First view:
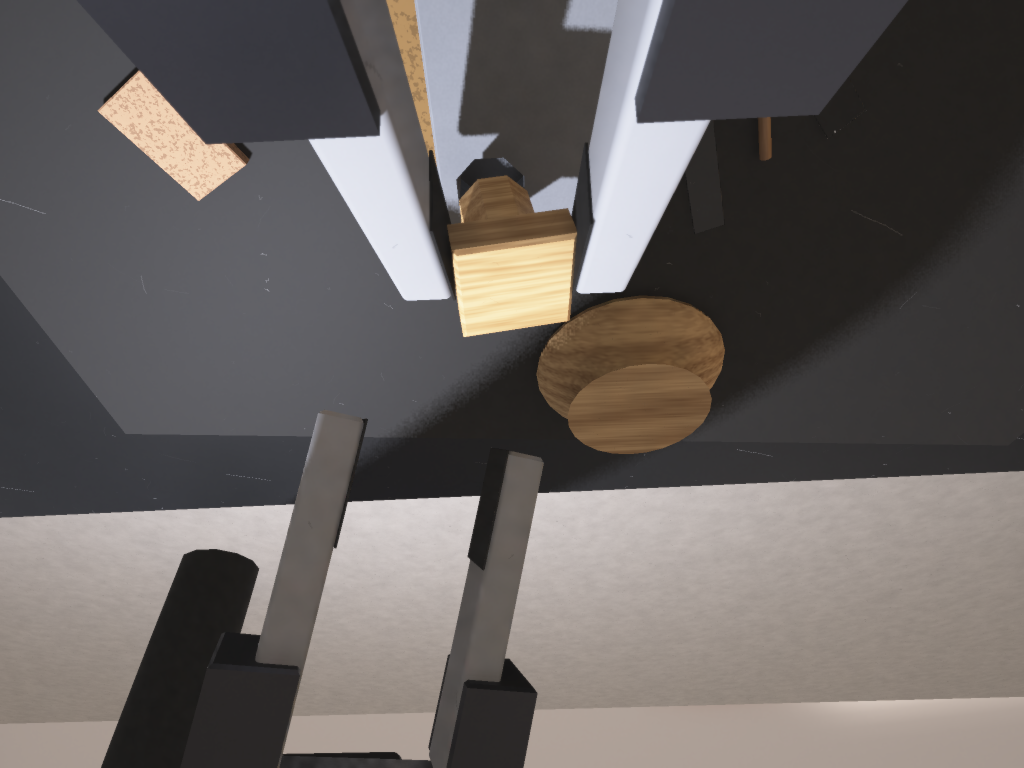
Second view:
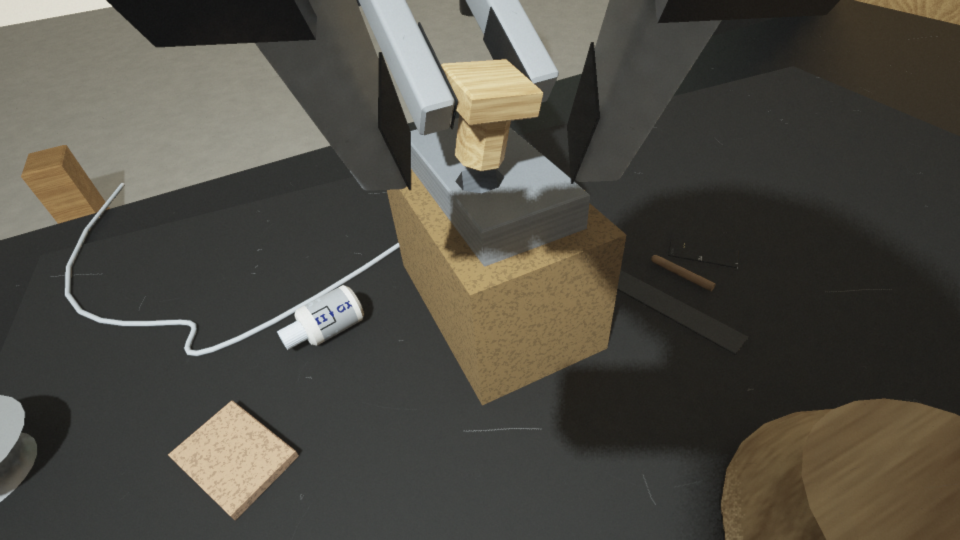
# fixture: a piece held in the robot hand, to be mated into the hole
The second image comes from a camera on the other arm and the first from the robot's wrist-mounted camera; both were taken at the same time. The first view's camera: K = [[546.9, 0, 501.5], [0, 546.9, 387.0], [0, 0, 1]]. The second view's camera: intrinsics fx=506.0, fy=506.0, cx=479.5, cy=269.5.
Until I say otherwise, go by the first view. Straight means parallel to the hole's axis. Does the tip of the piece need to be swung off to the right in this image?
Yes.
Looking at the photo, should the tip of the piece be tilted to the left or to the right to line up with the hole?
To the right.
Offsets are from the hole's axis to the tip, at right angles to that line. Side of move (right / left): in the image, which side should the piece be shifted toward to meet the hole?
Left
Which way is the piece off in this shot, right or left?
It's off to the right.
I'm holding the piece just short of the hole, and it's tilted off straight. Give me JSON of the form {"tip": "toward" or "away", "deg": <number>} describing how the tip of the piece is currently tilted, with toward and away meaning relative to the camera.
{"tip": "toward", "deg": 5}
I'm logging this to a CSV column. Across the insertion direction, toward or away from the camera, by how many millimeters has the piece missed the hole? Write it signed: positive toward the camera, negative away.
1
